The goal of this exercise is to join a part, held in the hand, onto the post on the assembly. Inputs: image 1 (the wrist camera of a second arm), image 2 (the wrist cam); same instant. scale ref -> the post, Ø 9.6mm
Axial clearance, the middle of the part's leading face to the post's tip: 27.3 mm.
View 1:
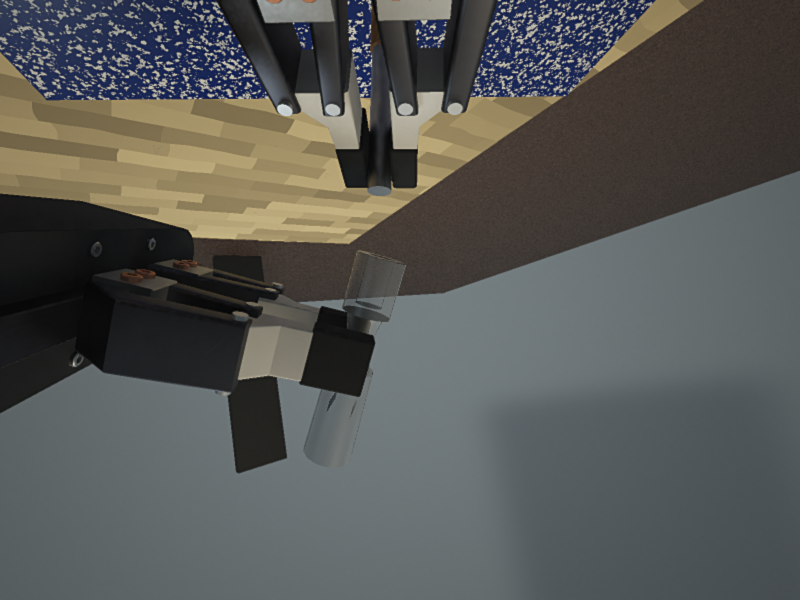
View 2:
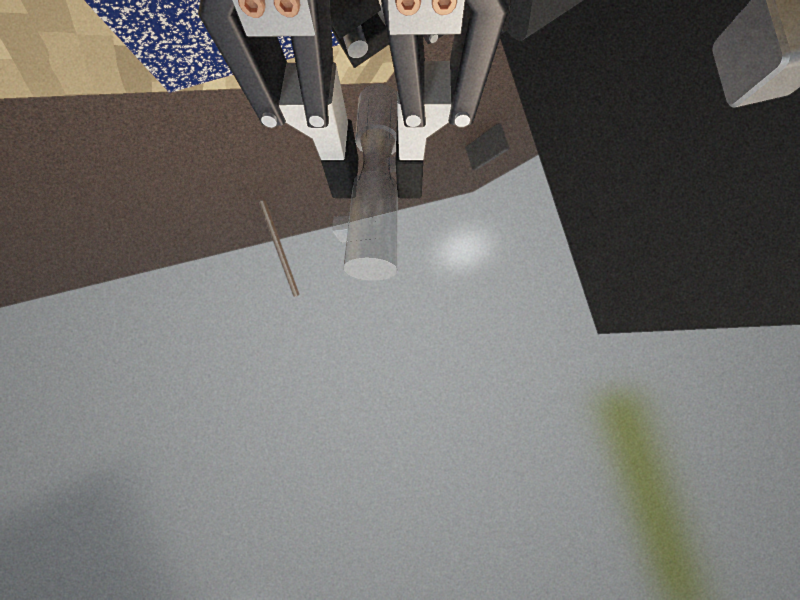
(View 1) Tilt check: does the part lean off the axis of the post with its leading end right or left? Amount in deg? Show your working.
Leading end at [381, 257]
50 mm back along its center line: [348, 377]
If it were straight, that would be at [377, 390]
The difference has a component of 31.1 px left
At about 2.62 px/mm, that's 31.1 / 2.62 = 11.9 mm
Its tail end leans asin(11.9 / 50) = 14° that way, so its leading end points right
Final answer: 14° right
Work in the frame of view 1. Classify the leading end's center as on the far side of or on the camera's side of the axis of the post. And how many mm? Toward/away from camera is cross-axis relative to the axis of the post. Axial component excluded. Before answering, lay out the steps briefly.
View 1: leading end at [381, 257], post at [379, 191]
View 2: leading end at [380, 101], post at [358, 49]
Let g be the gap along the axis, d the offset away from view 1's camera, and s the offset to the right in view 1
s ≈ 1.7 mm
In view 1 it looks 24.2 mm out along the axis: 0.92 g + 0.39 d = 24.2
In view 2 it looks 2.1 mm across the axis (right is positive): -1.0 d - 0.03 s = 2.1
Solving: g = 27.2 mm, d = -2.2 mm
Final answer: 2.2 mm to the camera's side
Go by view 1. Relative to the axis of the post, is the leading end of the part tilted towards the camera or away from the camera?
towards
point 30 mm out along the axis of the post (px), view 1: [377, 265]
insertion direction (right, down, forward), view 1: [0.02, -0.99, 0.14]
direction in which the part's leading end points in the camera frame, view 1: [0.27, -0.95, -0.14]
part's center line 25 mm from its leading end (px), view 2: [377, 145]
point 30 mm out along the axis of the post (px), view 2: [376, 106]
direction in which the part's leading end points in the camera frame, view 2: [0.03, -0.93, 0.35]
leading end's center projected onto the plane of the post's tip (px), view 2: [363, 50]
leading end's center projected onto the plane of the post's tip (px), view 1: [383, 189]
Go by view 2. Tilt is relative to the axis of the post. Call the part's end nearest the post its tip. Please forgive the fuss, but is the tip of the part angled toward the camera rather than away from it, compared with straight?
No
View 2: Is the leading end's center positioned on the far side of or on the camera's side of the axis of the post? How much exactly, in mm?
1.8 mm to the far side
